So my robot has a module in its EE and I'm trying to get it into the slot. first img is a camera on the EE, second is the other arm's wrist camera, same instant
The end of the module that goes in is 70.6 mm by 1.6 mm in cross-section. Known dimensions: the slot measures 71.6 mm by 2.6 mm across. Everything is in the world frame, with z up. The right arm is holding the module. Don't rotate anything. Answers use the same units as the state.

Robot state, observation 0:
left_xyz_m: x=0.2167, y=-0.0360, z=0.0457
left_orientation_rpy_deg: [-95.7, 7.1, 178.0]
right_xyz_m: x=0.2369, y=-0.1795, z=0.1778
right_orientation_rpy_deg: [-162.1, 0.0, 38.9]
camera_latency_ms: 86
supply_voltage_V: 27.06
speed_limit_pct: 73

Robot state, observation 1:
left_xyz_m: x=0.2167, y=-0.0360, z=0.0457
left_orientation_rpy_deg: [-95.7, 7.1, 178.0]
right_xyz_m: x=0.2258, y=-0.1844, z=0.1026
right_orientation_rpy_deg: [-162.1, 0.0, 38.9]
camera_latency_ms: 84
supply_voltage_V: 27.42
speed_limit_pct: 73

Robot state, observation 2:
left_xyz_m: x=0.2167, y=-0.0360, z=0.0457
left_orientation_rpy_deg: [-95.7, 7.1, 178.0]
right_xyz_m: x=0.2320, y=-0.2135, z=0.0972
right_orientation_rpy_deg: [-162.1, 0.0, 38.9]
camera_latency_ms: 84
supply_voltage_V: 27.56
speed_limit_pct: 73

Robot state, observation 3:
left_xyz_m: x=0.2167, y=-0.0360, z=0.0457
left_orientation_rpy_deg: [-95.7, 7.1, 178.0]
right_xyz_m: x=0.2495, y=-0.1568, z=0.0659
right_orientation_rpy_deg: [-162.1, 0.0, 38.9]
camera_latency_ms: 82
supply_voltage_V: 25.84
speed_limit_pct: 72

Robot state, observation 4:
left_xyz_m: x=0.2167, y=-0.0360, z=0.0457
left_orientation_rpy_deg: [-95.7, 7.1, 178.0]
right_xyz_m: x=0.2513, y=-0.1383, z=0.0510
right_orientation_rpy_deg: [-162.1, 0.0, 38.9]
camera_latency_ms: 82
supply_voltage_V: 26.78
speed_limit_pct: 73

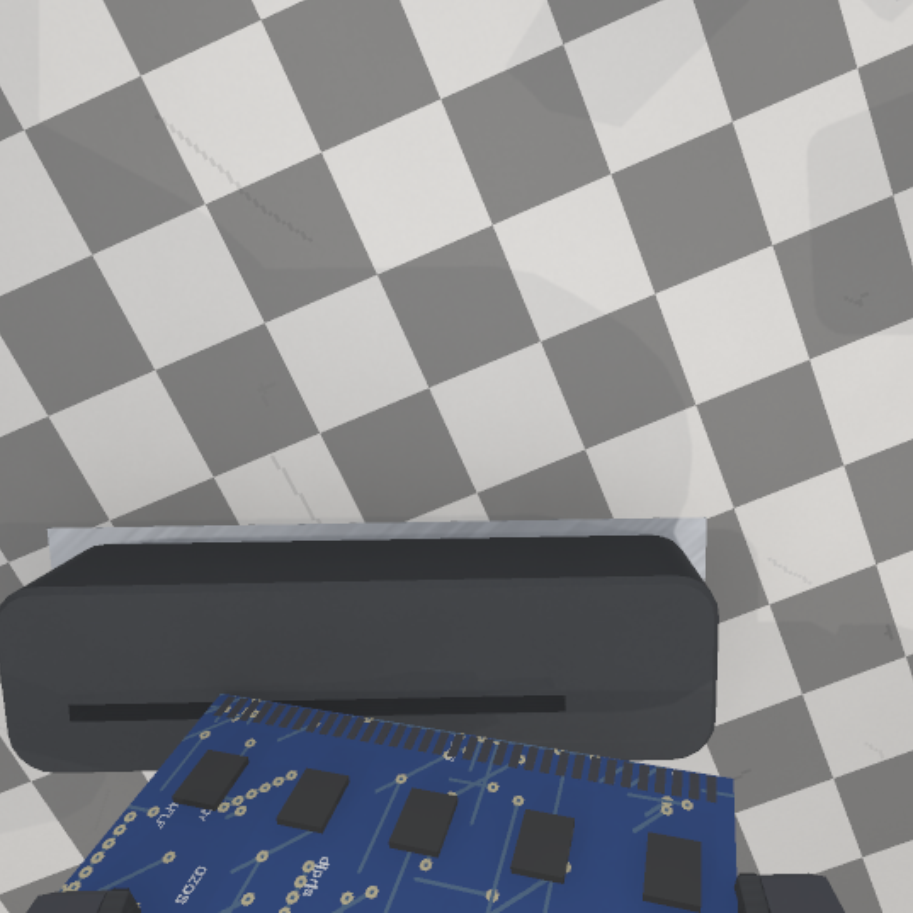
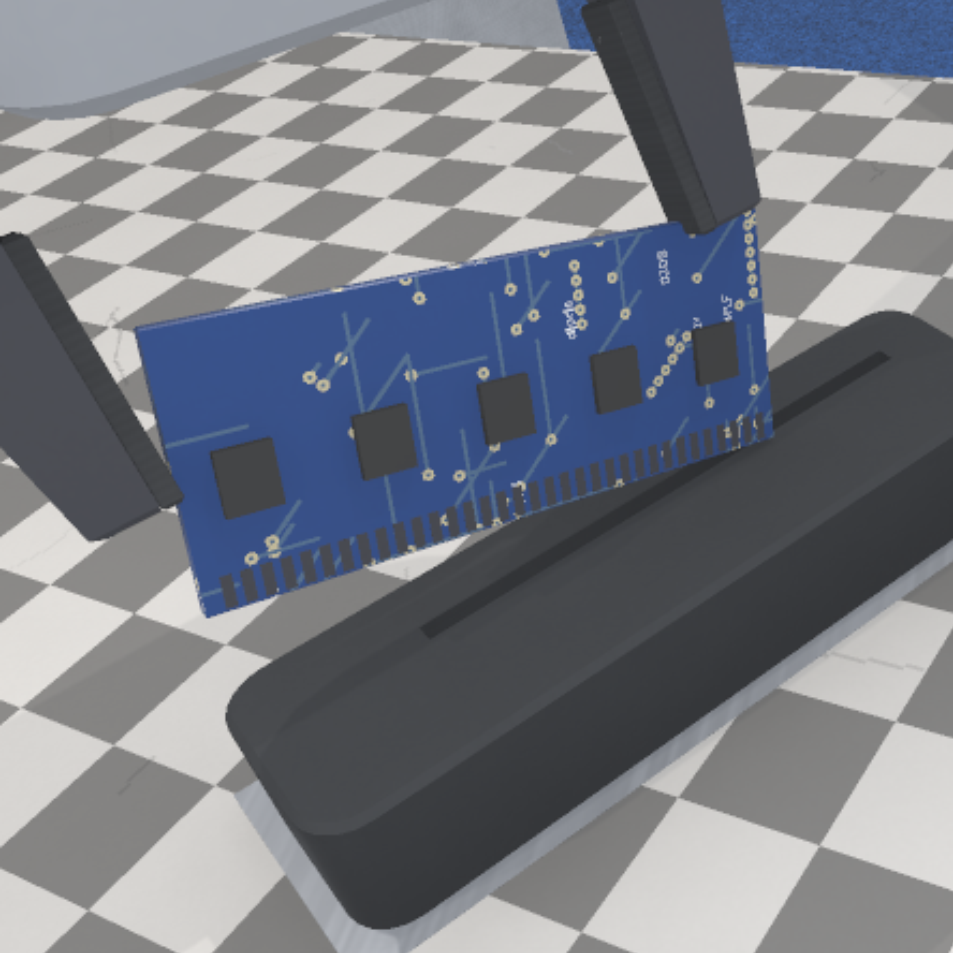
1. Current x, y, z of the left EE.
x=0.2167, y=-0.0360, z=0.0457

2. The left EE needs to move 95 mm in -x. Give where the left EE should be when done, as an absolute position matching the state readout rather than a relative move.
x=0.1217, y=-0.0360, z=0.0457

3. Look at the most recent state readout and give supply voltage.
26.78 V

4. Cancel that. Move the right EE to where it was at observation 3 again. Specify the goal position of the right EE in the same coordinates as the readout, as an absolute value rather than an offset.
x=0.2495, y=-0.1568, z=0.0659
